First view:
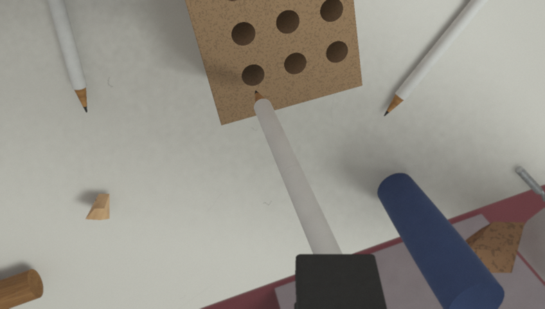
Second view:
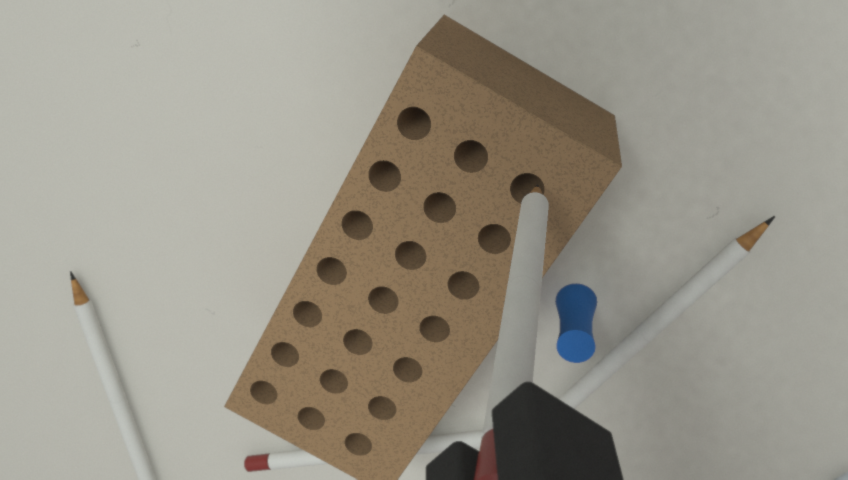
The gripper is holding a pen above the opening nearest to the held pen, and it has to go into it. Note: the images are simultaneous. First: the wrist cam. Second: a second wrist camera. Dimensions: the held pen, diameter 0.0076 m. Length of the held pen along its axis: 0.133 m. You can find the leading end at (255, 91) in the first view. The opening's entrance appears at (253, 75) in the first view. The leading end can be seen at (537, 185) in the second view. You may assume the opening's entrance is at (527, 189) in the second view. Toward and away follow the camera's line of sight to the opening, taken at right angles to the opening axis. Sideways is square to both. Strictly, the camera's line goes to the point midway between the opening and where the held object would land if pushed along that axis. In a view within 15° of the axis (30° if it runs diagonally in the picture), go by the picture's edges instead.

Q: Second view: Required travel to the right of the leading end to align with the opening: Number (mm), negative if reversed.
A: -3

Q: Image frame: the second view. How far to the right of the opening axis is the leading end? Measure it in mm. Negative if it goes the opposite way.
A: 3

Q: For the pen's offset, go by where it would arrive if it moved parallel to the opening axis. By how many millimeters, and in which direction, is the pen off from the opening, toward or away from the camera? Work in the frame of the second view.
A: 4 mm toward the camera

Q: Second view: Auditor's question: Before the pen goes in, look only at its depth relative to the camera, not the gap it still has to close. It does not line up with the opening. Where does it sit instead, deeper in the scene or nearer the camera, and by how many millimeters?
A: Nearer the camera, 4 mm
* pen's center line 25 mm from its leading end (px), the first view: (267, 117)
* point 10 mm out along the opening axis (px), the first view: (257, 84)
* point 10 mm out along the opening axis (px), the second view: (525, 201)
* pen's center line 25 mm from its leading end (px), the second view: (533, 218)
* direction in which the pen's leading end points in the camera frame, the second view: [0.17, -0.42, 0.89]
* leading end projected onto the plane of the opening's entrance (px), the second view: (538, 178)
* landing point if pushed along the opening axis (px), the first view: (253, 85)

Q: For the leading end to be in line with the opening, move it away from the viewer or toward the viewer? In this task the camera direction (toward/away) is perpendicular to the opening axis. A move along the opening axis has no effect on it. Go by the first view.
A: toward

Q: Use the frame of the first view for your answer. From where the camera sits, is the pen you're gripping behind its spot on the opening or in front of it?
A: Behind
